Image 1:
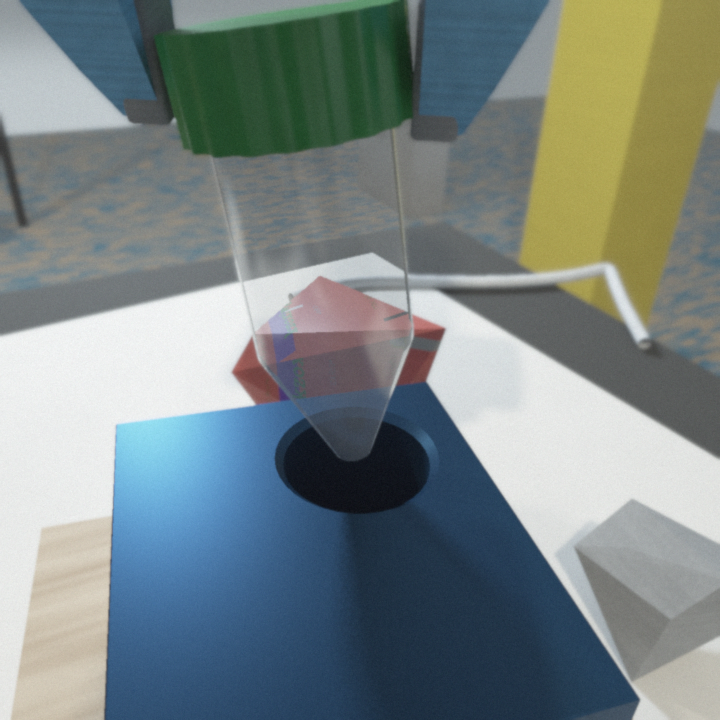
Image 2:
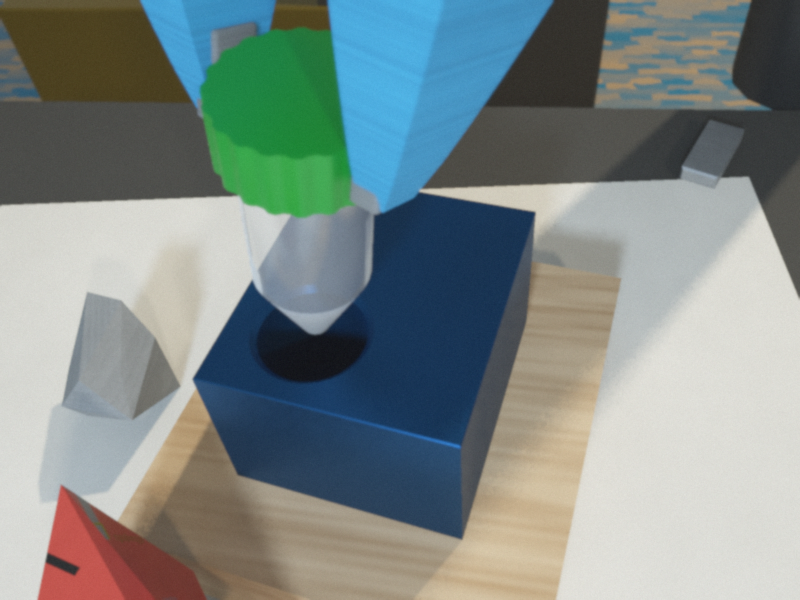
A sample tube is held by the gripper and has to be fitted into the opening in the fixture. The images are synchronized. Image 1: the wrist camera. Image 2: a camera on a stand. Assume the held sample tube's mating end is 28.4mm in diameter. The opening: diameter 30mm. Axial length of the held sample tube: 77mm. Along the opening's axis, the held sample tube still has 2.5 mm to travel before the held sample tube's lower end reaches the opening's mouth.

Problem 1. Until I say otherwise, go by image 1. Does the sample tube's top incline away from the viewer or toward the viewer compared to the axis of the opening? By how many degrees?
away, 1°

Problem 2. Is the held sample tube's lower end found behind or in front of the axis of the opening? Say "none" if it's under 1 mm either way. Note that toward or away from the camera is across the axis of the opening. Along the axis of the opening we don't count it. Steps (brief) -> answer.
Image 1: lower end at (353, 449), opening at (357, 454)
Image 2: lower end at (315, 322), opening at (311, 331)
Let g be the gap along the axis, d the offset away from image 1's camera, and s the offset to the right in image 1
s ≈ -0.8 mm
In image 1 it looks 1.0 mm out along the axis: 0.77 g + 0.64 d = 1.0
In image 2 it looks 1.9 mm out along the axis: 0.64 g - 0.49 d + 0.6 s = 1.9
Solving: g = 2.6 mm, d = -1.5 mm
So: in front

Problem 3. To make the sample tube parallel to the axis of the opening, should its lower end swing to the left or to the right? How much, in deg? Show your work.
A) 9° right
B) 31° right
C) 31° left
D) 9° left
Lower end at (353, 449)
50 mm back along its center line: (313, 205)
If it were straight, that would be at (361, 204)
The difference has a component of 49.0 px to the left
At about 6.24 px/mm, that's 49.0 / 6.24 = 7.9 mm
Its top leans asin(7.9 / 50) = 9° that way, so its lower end points to the right
So: D

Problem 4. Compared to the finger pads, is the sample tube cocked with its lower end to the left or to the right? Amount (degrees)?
right, 9°
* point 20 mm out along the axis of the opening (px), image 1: (360, 371)
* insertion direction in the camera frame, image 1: [-0.03, 0.85, 0.52]
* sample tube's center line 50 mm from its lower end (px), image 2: (306, 192)
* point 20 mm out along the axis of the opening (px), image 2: (298, 280)
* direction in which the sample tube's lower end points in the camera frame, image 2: [-0.05, 0.57, 0.82]
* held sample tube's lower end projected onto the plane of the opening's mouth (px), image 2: (317, 328)
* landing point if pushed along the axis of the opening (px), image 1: (353, 459)
